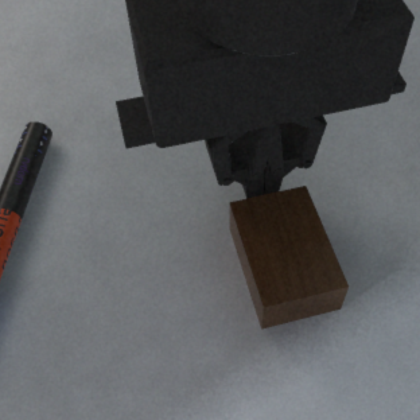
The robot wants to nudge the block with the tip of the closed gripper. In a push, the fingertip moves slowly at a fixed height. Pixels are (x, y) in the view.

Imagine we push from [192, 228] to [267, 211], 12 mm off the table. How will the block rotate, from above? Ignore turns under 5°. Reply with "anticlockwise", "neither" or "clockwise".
clockwise
